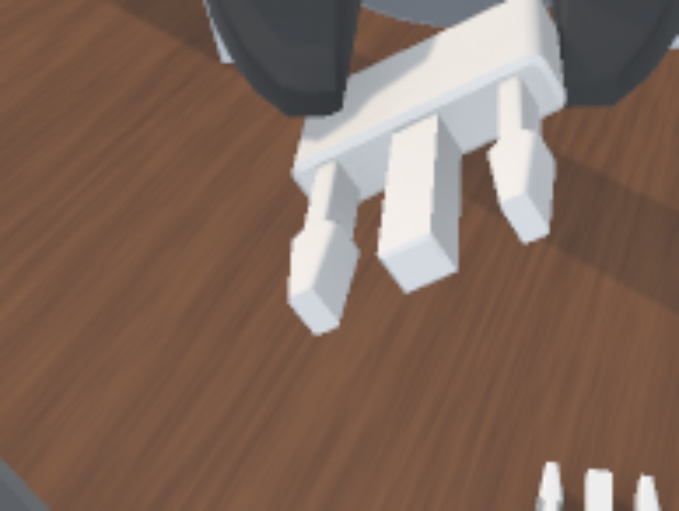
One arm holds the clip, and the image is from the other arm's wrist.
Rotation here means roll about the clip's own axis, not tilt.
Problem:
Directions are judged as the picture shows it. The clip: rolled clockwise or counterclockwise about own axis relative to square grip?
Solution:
counterclockwise
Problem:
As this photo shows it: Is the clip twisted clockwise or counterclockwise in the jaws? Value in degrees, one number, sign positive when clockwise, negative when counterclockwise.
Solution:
-25.6
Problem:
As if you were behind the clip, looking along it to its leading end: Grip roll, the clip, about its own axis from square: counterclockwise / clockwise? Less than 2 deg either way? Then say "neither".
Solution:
clockwise
